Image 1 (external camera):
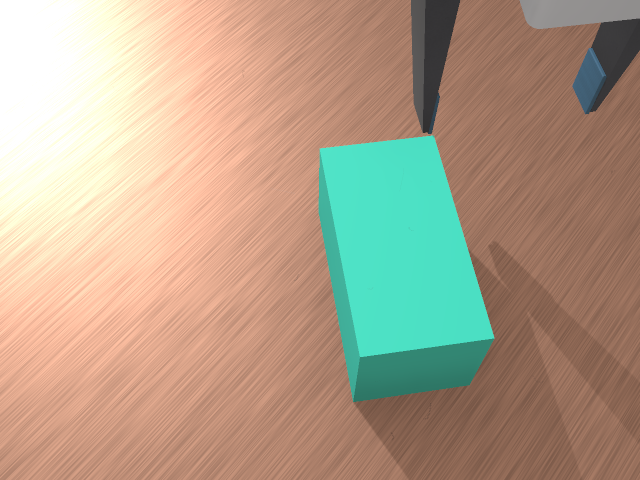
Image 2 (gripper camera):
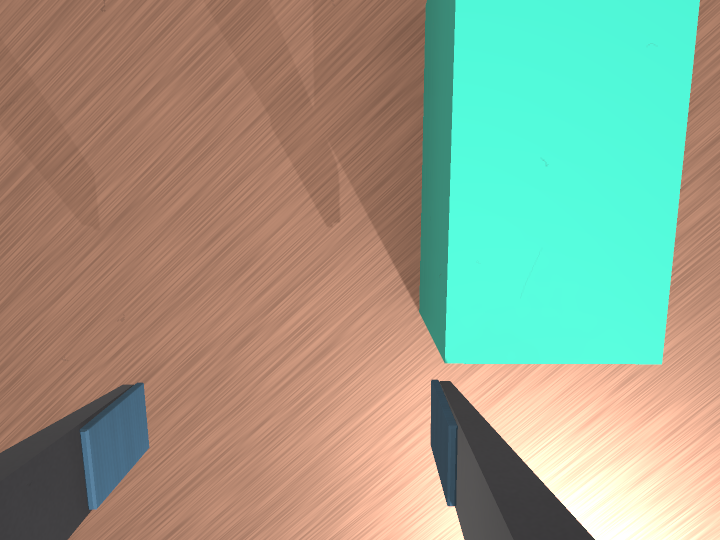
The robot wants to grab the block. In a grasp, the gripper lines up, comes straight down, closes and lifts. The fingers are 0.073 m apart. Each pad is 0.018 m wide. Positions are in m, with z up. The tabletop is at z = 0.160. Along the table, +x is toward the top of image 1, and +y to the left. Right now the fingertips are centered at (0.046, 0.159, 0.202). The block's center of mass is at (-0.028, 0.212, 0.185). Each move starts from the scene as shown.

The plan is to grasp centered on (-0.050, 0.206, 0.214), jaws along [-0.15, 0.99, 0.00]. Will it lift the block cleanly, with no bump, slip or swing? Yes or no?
No

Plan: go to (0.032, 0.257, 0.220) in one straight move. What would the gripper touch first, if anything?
Nothing

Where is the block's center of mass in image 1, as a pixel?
(394, 266)

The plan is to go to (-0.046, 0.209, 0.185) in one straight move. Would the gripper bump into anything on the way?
Yes.

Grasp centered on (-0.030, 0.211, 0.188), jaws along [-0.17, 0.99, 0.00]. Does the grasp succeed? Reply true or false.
true

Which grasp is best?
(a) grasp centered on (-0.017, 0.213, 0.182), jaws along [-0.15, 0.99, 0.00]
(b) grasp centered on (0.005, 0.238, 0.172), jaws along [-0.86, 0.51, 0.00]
(a)

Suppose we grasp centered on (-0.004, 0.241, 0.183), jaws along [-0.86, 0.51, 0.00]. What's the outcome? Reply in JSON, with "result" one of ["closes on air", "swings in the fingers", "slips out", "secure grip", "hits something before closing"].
{"result": "slips out"}

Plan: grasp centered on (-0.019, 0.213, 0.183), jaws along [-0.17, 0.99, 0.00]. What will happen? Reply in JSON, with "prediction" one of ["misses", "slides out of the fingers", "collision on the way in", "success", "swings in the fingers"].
{"prediction": "success"}

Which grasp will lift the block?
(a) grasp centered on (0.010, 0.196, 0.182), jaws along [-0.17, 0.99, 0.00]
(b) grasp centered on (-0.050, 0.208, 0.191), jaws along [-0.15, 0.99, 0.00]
(b)

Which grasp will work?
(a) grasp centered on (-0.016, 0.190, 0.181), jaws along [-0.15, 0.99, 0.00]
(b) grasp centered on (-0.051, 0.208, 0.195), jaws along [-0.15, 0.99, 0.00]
(b)

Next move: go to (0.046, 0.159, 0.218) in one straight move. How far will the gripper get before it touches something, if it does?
All the way

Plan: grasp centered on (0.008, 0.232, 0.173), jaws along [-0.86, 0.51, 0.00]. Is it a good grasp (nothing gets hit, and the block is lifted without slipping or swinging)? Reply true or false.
false

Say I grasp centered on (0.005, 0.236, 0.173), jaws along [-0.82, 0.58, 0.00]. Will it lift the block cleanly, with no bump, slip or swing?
No.

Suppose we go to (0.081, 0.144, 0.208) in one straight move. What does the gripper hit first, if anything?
Nothing
